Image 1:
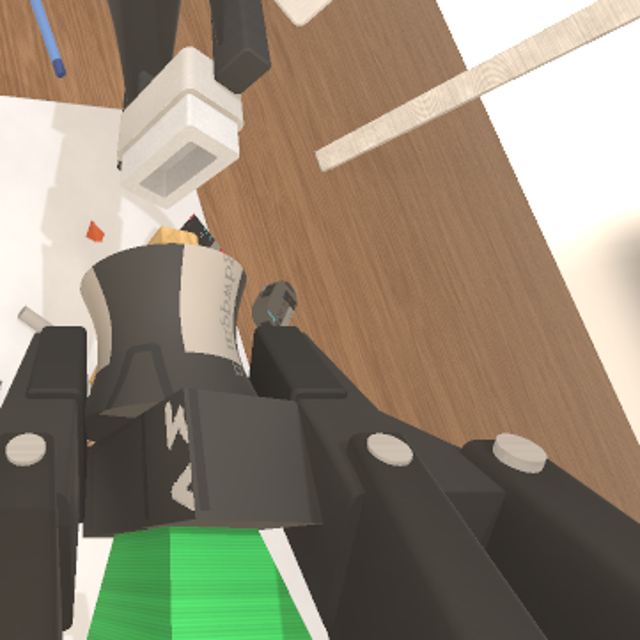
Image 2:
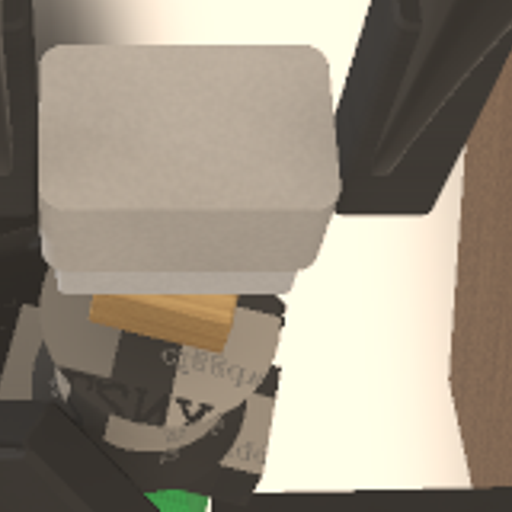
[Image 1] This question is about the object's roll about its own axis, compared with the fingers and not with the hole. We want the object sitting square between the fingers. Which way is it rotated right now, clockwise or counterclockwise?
Right now it's rotated clockwise, by 20.2°.

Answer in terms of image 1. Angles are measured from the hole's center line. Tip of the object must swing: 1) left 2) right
2

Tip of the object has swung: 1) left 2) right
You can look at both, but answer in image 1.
1

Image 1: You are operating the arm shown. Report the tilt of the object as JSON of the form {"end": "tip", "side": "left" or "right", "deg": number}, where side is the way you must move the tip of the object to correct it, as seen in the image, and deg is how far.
{"end": "tip", "side": "right", "deg": 5.1}

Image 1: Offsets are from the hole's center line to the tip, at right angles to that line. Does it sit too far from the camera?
No.

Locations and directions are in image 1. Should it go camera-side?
No.

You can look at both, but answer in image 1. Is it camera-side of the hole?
Yes.

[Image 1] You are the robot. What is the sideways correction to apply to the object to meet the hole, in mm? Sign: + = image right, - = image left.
+3.6 mm

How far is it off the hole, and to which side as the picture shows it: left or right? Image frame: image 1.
3.6 mm to the left

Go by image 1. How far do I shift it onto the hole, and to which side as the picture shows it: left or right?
3.6 mm to the right

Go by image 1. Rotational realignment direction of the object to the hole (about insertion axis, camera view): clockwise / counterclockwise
clockwise

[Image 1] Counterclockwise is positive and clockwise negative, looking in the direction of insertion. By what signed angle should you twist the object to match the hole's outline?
-13.3°

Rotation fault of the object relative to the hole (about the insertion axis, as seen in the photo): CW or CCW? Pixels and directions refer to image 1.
CCW
